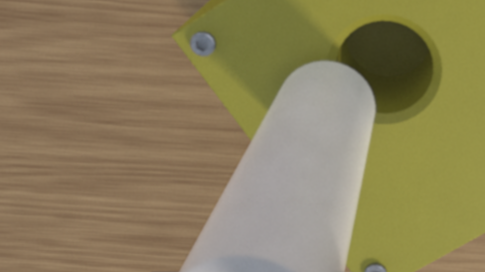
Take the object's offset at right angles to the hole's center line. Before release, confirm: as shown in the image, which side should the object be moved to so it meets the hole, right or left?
Right
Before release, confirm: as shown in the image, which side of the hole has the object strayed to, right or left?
Left
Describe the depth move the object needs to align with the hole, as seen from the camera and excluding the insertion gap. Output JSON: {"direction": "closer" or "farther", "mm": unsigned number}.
{"direction": "closer", "mm": 11.7}
